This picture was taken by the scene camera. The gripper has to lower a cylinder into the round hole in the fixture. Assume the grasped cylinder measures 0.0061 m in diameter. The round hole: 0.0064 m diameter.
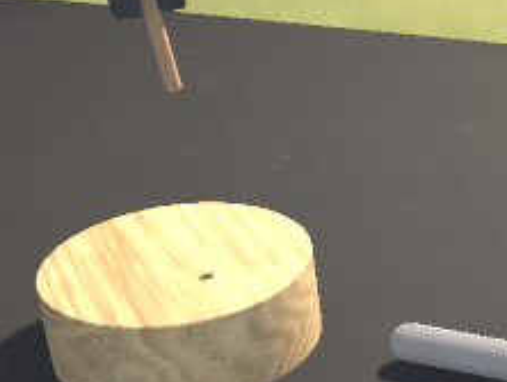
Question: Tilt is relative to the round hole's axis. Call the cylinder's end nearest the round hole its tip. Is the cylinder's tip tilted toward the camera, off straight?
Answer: No.
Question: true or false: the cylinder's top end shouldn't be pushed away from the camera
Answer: false
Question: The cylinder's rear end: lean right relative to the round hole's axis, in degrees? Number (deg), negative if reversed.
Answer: -6
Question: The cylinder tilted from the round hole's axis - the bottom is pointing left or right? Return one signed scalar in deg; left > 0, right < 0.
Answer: -6
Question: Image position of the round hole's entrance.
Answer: (205, 276)
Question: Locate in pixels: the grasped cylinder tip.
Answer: (174, 89)
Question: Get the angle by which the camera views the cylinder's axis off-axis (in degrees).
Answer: 64 degrees
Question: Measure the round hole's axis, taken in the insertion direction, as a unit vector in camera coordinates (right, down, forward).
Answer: [0.02, 0.88, 0.48]
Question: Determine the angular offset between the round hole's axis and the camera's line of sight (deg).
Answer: 63 degrees
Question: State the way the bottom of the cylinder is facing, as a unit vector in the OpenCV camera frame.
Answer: [0.09, 0.80, 0.59]
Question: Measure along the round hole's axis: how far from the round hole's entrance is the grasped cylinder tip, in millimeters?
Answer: 84.0 mm
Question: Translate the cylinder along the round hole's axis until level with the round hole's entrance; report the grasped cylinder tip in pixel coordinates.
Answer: (205, 276)
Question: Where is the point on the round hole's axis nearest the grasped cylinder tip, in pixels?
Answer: (174, 89)
